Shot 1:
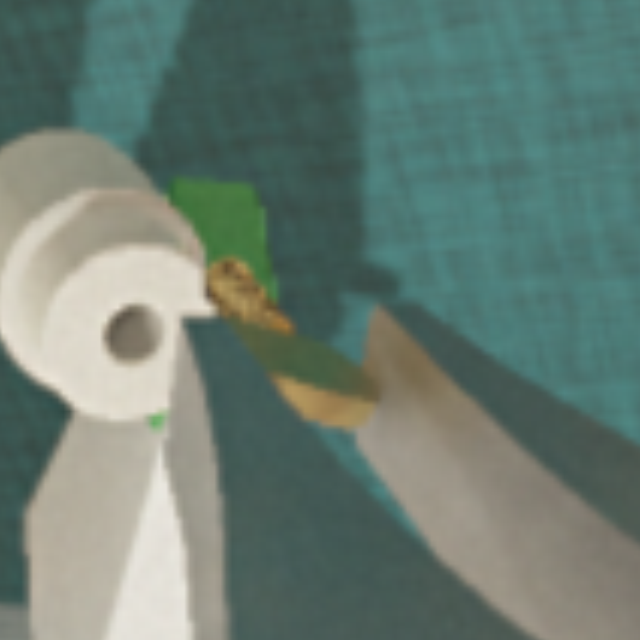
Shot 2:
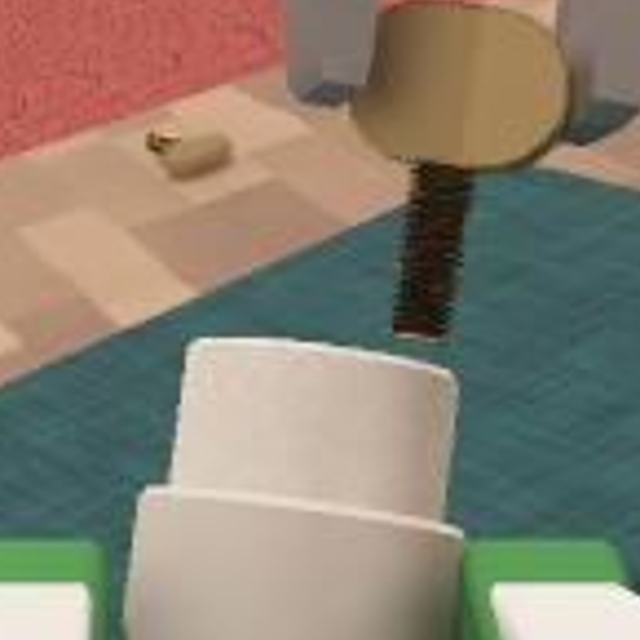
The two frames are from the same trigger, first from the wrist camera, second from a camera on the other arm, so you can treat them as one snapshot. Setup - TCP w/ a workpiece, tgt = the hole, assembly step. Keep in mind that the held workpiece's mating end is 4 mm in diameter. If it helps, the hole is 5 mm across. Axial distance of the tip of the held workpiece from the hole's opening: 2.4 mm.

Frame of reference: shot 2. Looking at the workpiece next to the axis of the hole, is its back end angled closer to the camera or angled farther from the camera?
Closer
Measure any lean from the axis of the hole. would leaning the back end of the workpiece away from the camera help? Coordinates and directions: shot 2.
yes
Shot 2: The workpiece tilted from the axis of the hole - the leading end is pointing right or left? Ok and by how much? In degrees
Left, 1°
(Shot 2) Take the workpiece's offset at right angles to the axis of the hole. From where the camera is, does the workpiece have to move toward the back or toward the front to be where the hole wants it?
front
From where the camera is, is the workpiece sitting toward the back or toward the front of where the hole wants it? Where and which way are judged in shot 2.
back
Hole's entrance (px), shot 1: [135, 334]
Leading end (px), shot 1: [223, 281]
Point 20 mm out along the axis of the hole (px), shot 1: [223, 451]
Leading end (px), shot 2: [418, 341]
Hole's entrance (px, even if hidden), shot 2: [323, 359]
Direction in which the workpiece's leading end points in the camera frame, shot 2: [-0.16, 0.99, -0.06]
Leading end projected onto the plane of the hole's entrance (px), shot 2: [413, 383]
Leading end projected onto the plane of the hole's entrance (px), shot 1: [213, 269]
